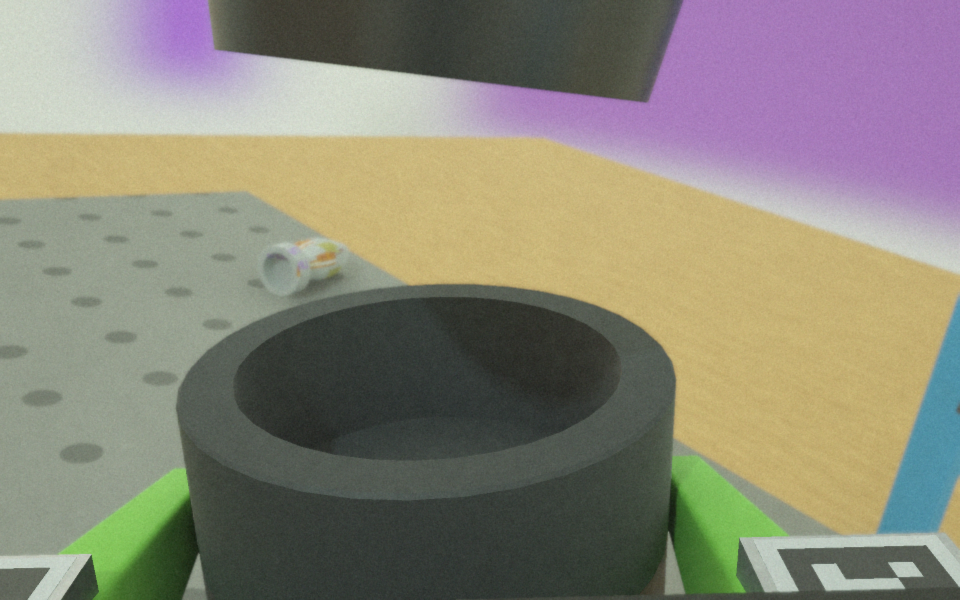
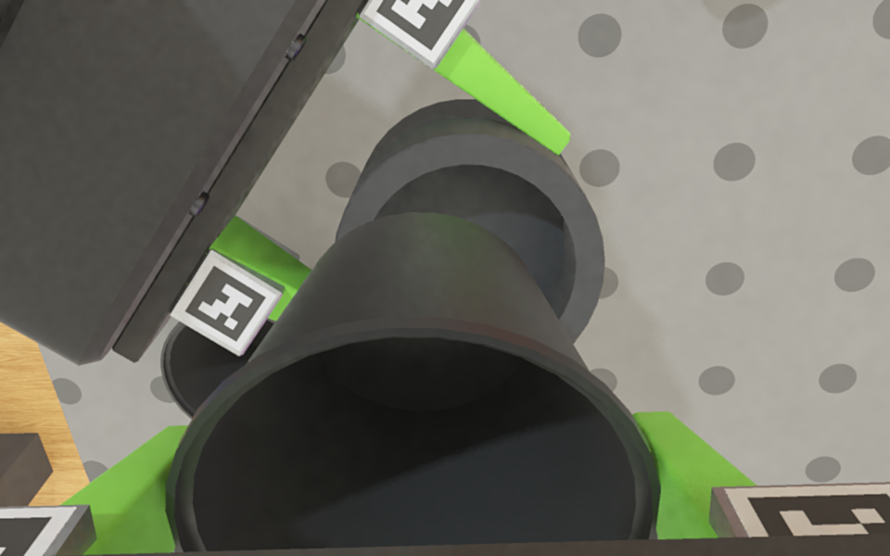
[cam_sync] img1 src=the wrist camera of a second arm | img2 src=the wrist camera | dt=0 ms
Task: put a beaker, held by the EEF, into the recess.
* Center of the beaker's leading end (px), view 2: [421, 319]
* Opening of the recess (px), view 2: [468, 270]
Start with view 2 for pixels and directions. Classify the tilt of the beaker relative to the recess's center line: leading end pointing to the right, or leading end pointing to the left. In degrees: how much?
Left, 1.1 degrees
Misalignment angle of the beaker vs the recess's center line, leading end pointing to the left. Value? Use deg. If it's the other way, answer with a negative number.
+1.1
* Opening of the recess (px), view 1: [429, 362]
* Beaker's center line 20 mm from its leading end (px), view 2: [419, 399]
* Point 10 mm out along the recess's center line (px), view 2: [469, 288]
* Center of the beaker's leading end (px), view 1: [435, 77]
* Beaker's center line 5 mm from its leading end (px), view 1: [441, 18]
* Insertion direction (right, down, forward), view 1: [0.02, 0.93, 0.36]
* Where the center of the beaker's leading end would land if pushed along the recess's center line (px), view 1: [448, 395]
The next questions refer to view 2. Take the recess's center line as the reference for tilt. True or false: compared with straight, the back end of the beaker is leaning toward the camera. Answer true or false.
false
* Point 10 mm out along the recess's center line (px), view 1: [424, 275]
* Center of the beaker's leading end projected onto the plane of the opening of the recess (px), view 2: [427, 256]
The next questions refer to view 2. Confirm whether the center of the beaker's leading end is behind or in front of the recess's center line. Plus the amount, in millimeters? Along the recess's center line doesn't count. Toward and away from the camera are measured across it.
In front, 2.6 mm
